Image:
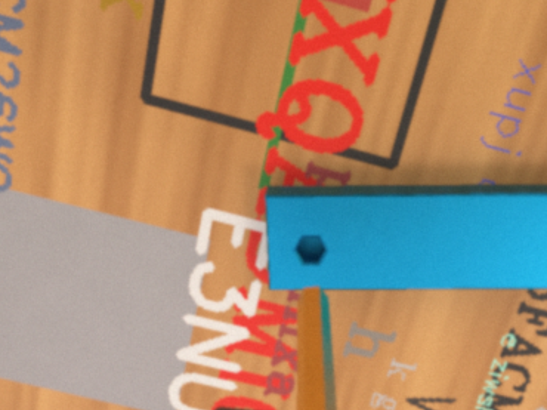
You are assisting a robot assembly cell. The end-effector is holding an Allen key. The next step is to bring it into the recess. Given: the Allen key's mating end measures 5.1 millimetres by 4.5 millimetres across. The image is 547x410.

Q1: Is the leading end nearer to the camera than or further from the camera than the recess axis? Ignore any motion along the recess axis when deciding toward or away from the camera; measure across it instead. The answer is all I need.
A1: Nearer
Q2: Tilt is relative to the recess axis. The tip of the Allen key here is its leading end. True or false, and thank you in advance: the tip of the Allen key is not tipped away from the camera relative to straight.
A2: True
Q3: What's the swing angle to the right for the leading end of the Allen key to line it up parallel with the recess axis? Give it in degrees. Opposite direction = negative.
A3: 2
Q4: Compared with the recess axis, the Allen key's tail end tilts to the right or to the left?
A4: Right
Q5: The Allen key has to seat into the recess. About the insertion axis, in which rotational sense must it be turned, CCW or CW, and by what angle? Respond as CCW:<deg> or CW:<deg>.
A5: CW:6
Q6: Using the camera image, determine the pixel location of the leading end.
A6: (313, 298)
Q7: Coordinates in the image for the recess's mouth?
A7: (310, 250)
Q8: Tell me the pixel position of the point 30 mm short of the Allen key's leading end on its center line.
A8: (316, 397)
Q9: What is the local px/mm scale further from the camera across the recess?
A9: 5.0
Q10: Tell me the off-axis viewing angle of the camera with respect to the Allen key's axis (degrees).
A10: 25°
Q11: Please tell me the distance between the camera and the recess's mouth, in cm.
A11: 15.6 cm
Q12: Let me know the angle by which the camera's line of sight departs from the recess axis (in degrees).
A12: 17°
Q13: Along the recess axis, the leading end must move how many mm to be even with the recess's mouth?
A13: 29 mm
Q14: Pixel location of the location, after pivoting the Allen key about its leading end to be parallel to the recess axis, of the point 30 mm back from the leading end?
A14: (308, 380)
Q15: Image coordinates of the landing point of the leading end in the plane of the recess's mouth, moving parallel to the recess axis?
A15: (316, 247)
